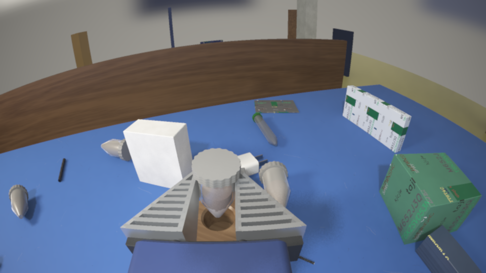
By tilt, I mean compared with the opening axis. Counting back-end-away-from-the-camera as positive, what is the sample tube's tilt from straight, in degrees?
-4 degrees

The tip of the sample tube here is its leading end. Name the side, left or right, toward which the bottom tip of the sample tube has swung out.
left

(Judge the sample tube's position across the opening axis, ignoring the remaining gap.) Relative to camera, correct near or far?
Far
